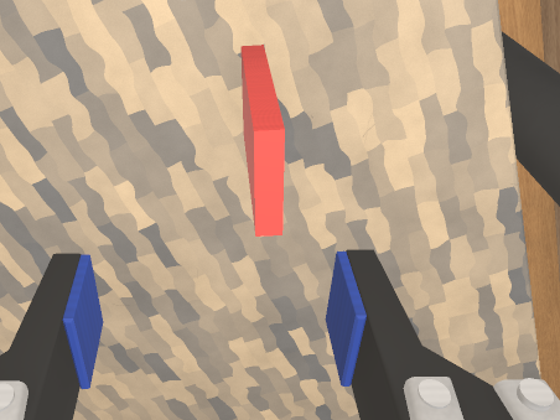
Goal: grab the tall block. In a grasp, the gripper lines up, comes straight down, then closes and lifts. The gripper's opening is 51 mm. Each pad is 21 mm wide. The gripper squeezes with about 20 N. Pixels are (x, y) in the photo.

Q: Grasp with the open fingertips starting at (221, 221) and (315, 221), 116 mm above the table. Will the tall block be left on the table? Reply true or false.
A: true
